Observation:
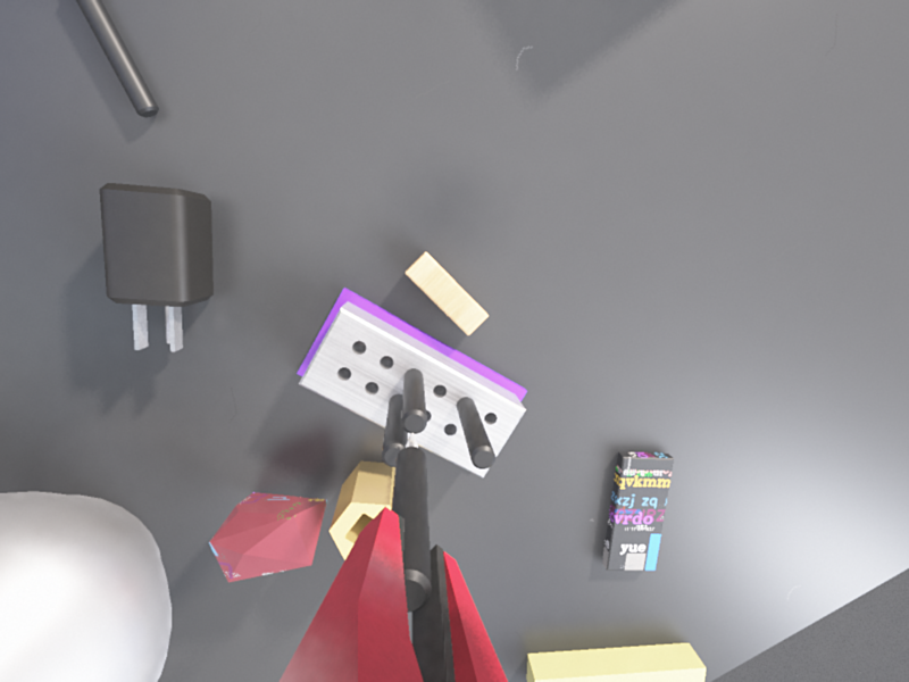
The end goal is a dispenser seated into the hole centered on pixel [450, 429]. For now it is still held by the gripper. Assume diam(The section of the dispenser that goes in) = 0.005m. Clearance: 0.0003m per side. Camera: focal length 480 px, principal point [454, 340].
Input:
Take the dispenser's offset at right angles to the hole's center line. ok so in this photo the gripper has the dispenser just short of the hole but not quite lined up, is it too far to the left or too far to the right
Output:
too far to the left
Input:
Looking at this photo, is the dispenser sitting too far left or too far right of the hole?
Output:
It's sitting too far left.
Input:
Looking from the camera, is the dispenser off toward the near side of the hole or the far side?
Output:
Near side
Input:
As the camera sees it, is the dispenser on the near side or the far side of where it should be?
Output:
the near side
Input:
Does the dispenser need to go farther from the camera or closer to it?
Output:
Farther from the camera, by 21.5 mm.
